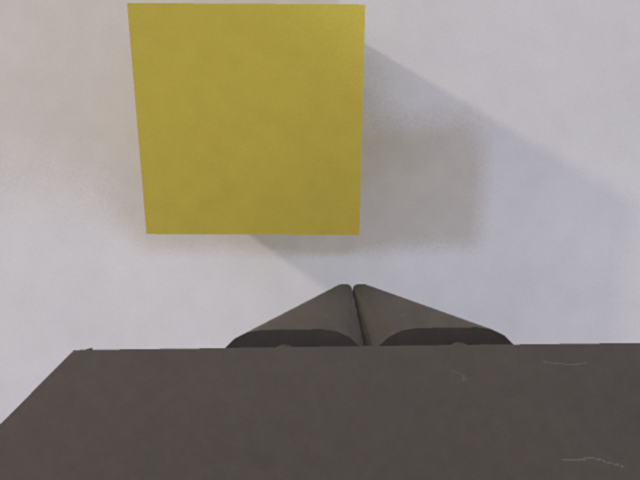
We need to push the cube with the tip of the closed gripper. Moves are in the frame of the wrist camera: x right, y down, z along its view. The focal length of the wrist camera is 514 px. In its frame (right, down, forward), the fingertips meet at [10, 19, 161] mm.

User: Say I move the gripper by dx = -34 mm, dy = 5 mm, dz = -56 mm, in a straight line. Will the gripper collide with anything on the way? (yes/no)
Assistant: no

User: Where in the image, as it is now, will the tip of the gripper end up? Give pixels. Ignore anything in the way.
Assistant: [203, 355]

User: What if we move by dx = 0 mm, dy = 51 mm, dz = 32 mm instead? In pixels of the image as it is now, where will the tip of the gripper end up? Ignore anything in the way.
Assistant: [346, 426]

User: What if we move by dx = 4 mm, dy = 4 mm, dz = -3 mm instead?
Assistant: [366, 313]

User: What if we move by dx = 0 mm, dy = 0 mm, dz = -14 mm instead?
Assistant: [355, 305]
